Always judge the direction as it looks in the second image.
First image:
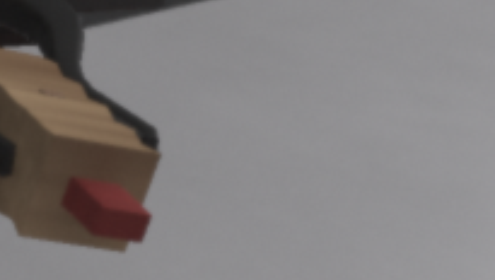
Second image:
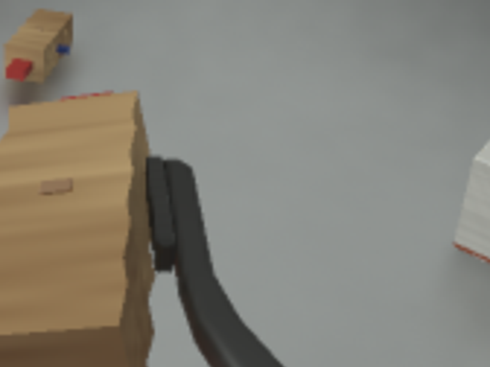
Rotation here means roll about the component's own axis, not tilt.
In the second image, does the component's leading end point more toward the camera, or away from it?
Away
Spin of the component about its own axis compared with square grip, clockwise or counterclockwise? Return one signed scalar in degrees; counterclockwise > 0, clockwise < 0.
12
